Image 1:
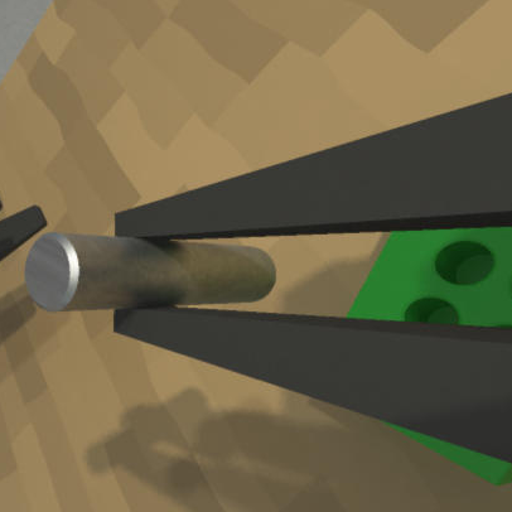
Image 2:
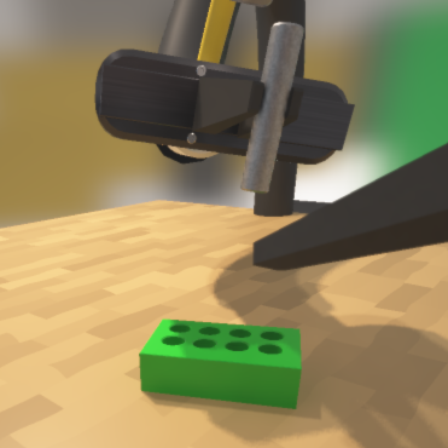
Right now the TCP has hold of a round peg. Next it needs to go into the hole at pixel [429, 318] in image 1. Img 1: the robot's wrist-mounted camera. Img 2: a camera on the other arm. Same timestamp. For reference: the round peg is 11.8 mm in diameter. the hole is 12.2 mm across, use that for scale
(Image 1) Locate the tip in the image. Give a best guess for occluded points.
(249, 274)

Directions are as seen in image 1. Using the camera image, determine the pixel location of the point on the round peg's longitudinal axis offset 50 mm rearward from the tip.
(77, 272)

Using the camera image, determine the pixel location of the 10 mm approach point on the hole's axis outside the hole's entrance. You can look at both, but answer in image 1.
(417, 314)

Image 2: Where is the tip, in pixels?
(253, 191)

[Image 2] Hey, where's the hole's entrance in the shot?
(236, 345)

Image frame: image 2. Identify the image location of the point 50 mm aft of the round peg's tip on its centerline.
(283, 47)

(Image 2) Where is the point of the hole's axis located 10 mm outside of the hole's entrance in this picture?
(237, 327)

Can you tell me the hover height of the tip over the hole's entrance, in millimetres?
76.2 mm

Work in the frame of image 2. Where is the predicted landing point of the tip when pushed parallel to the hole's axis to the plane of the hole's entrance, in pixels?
(242, 354)

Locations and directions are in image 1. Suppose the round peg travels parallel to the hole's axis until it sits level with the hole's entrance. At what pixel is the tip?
(385, 316)

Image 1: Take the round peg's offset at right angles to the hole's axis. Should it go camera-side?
Yes.

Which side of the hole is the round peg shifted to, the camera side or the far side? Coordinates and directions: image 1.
The far side, 9.8 mm.

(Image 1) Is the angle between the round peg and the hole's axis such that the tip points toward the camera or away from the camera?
Away

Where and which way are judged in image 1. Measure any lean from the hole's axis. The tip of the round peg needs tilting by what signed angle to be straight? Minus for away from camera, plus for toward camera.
+3°

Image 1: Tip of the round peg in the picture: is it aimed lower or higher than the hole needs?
higher
